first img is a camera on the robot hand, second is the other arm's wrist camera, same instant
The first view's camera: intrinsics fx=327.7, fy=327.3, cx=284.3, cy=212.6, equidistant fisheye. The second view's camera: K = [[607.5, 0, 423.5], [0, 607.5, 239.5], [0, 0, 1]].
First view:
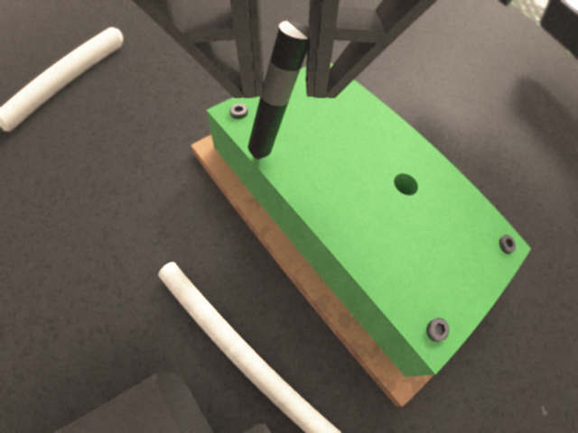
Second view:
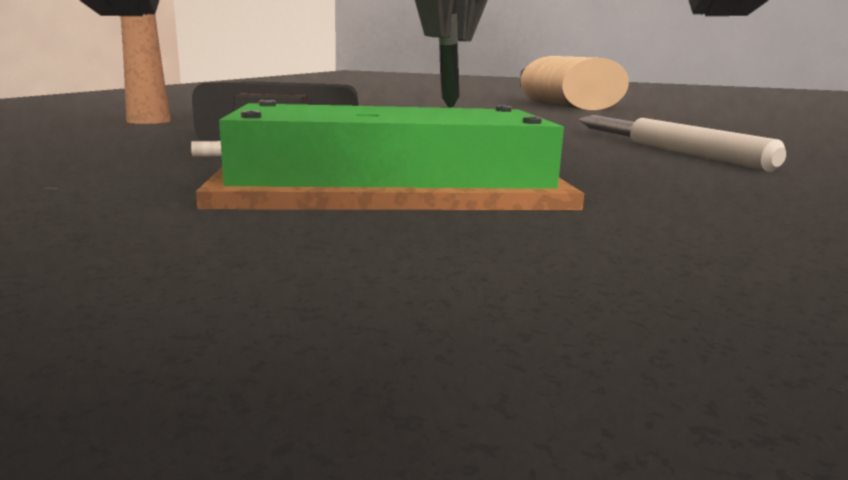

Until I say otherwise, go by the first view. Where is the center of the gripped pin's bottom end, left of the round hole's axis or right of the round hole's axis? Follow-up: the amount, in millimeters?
left, 30.9 mm

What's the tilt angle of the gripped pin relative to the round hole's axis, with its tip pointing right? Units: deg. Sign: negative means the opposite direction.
-11

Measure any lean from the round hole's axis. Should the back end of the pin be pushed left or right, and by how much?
Left, 11°

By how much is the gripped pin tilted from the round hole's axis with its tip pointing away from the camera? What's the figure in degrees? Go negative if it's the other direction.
-4
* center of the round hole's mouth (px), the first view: (406, 184)
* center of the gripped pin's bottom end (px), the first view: (257, 157)
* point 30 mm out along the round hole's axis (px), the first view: (471, 69)
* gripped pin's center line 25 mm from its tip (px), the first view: (288, 55)
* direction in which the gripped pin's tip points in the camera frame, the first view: [-0.24, 0.48, 0.84]
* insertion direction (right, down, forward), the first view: [-0.05, 0.48, 0.87]
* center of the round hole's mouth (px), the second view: (367, 115)
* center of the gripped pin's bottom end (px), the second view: (450, 107)
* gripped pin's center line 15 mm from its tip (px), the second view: (448, 49)
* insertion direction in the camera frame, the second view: [-0.03, 0.95, 0.30]
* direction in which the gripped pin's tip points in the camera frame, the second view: [0.06, 0.89, 0.46]
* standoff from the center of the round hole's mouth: 0.3 mm
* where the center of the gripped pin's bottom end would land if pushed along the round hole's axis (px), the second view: (450, 108)
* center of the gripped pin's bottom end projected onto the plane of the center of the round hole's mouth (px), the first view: (257, 157)
